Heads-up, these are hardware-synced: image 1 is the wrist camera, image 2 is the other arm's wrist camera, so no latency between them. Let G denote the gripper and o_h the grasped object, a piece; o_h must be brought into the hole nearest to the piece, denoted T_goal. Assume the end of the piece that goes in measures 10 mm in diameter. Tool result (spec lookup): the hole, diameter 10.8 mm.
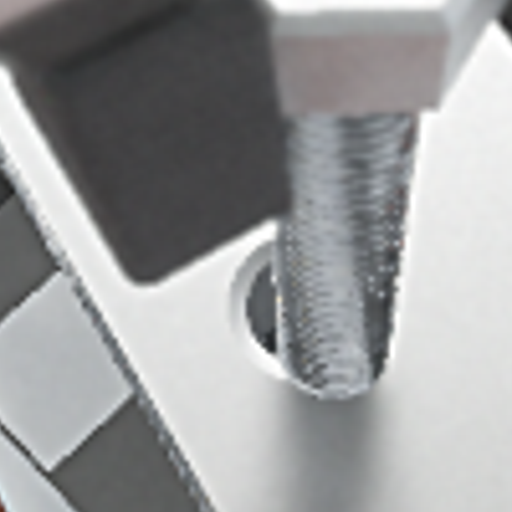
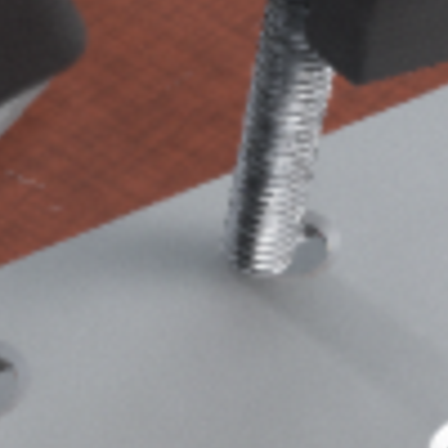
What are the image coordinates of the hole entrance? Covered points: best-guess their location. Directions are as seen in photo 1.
[306, 304]
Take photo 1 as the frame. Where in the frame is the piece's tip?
[333, 348]
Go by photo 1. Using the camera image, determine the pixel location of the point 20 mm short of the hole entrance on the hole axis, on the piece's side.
[306, 222]
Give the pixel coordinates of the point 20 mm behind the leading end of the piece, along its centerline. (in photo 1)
[338, 241]
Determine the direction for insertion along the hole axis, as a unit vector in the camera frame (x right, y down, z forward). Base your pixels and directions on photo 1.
[0.02, 0.34, 0.94]
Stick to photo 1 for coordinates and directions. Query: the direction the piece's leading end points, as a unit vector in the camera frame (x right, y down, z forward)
[0.02, 0.45, 0.89]
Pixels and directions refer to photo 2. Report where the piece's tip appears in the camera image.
[257, 250]
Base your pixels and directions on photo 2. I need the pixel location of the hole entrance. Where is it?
[288, 242]
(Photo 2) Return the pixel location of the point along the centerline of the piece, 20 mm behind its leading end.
[280, 136]
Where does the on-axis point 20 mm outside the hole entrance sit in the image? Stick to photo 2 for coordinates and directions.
[293, 128]
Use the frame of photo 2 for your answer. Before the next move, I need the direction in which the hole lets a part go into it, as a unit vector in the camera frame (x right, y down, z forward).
[-0.05, 0.82, 0.57]
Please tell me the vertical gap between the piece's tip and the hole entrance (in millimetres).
0.9 mm
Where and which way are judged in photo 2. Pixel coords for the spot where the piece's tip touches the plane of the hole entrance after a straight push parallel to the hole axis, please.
[257, 255]
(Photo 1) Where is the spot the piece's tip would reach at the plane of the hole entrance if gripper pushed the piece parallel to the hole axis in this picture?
[333, 351]
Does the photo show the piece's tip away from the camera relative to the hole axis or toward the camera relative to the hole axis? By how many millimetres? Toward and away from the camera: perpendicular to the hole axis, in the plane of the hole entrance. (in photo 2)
toward, 2.6 mm
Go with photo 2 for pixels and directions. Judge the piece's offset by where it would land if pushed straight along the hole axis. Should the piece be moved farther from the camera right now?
Yes
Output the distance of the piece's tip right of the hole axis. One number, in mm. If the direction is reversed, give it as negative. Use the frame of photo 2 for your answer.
-4.1
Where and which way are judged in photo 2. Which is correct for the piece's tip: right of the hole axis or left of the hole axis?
left
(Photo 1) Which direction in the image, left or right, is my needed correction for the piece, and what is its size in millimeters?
Left, 2.5 mm
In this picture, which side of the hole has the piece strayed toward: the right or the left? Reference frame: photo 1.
It has strayed toward the right.
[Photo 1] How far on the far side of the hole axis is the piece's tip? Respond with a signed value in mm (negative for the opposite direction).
-4.2
